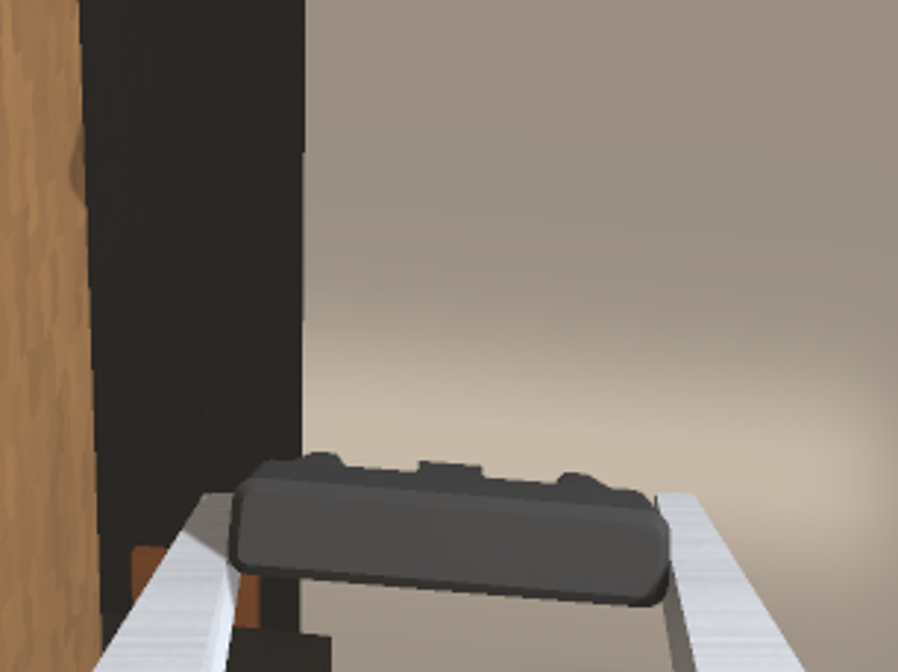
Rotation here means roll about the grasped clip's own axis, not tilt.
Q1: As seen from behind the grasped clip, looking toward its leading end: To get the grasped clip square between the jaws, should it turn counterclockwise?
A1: Yes
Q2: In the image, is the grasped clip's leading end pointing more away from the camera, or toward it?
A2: Away
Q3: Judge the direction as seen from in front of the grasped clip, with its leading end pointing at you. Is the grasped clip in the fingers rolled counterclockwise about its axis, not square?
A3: Yes
